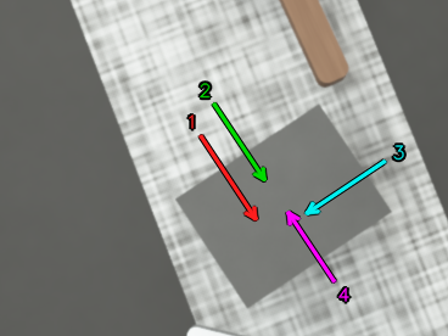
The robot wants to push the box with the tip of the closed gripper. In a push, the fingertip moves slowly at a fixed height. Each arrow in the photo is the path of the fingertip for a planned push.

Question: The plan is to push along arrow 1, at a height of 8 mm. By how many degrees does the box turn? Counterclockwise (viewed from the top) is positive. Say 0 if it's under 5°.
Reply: 30
